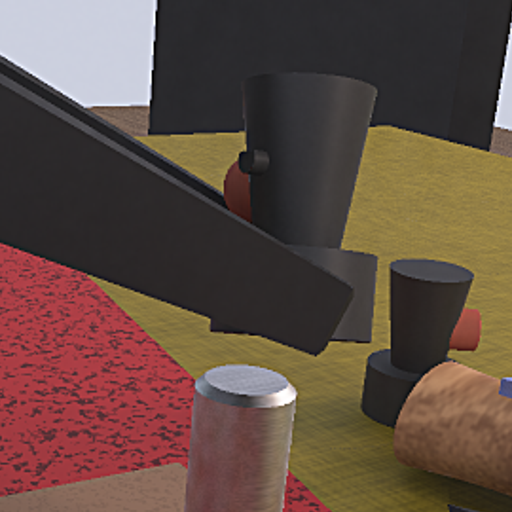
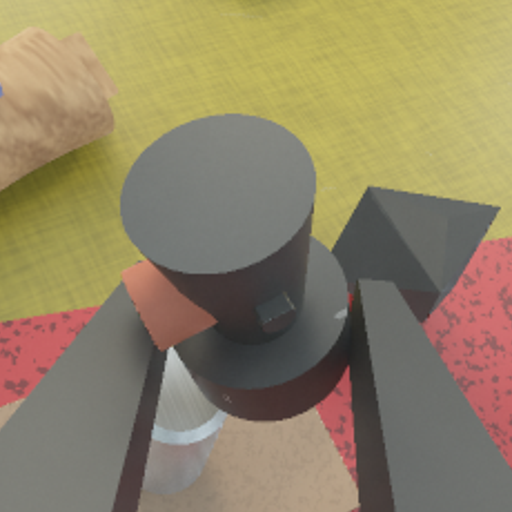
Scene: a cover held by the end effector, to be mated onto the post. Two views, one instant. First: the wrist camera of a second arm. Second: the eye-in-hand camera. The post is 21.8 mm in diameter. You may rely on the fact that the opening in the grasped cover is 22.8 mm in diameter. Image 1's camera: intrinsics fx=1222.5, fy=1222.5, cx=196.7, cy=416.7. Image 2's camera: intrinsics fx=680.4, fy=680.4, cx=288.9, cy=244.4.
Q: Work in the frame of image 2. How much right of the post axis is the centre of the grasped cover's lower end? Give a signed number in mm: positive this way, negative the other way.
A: 13.2

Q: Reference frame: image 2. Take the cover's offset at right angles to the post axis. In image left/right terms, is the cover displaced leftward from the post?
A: No

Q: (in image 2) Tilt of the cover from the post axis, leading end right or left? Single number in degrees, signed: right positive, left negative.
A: 18

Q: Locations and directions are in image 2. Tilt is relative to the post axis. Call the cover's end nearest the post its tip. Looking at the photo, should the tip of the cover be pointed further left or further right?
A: It should be pointed further left.

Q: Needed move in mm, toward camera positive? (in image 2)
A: 9.2 mm

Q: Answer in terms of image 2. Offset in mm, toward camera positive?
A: -9.2 mm
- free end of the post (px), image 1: [246, 379]
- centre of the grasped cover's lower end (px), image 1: [289, 337]
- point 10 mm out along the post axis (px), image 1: [251, 335]
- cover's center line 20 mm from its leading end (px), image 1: [297, 235]
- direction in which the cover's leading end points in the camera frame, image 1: [-0.07, 1.00, 0.06]
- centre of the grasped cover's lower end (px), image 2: [269, 341]
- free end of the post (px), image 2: [180, 387]
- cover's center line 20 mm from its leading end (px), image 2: [252, 291]
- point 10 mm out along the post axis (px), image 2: [184, 370]
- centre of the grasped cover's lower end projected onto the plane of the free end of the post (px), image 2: [255, 368]
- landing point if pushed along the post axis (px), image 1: [281, 408]

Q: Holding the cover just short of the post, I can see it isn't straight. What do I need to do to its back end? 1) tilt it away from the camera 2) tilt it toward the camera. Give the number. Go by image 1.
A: 2

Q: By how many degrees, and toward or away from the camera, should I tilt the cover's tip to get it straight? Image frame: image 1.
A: 19 degrees, away from the camera.

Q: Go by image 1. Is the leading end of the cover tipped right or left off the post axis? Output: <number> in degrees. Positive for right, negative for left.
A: 2
